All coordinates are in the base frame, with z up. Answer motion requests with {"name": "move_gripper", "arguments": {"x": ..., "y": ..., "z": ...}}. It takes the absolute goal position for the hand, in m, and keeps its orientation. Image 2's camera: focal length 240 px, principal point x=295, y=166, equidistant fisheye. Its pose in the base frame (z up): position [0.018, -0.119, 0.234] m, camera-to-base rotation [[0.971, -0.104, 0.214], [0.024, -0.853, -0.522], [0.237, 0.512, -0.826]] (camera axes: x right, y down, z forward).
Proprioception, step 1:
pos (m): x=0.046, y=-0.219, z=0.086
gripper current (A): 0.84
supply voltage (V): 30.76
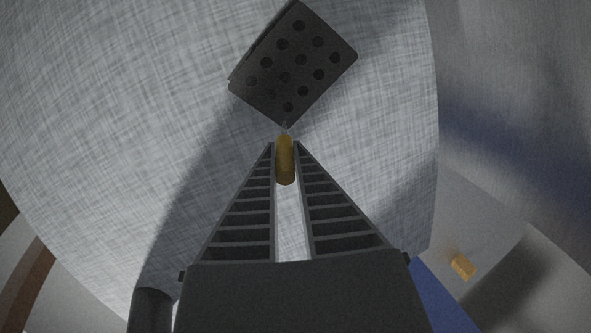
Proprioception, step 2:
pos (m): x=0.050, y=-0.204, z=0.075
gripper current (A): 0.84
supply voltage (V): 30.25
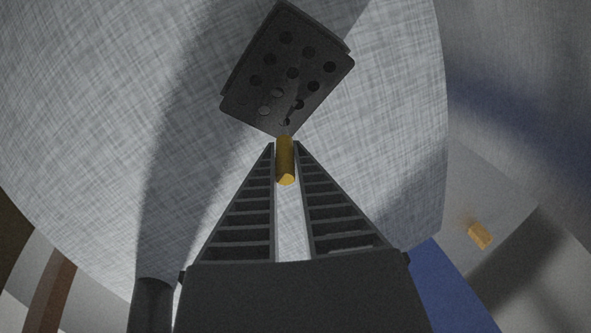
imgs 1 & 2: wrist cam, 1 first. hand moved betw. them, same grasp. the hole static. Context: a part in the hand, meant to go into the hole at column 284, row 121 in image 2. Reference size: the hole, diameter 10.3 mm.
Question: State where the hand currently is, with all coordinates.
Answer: x=0.050, y=-0.204, z=0.075
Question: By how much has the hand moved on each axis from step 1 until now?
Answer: x=0.004, y=0.015, z=-0.011
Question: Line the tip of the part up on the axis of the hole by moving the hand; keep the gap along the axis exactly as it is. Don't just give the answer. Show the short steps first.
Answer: Now at x=0.050, y=-0.204, z=0.075
Move by x=0.000, y=-0.001, z=0.000
x: 0.050 + 0.000 = 0.050
y: -0.204 - 0.001 = -0.205
z: 0.075 + 0.000 = 0.075
So: {"name": "move_gripper", "arguments": {"x": 0.050, "y": -0.205, "z": 0.075}}
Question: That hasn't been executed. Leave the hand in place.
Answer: {"name": "move_gripper", "arguments": {"x": 0.050, "y": -0.204, "z": 0.075}}
